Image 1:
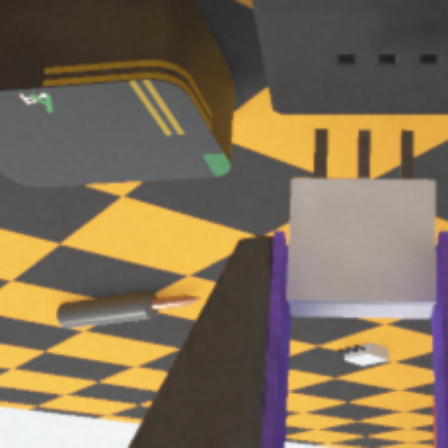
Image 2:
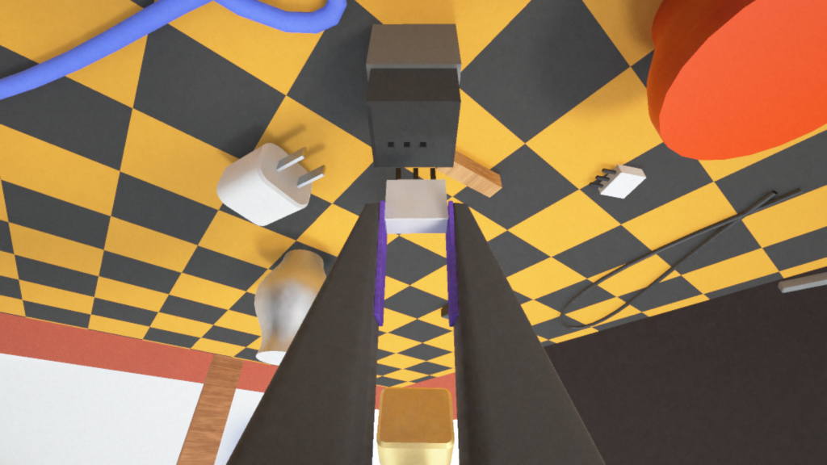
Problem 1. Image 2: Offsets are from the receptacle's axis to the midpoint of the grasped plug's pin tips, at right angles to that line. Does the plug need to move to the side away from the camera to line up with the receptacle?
No
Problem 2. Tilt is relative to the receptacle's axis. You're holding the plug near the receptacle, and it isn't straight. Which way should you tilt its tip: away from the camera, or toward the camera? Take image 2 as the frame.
toward
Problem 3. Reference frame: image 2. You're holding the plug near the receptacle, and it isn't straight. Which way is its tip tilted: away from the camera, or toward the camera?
away
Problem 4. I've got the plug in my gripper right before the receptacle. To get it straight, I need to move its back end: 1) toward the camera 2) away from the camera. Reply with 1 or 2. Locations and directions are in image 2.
2
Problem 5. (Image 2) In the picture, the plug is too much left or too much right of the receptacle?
Too much right
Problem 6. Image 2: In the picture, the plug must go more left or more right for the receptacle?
More left
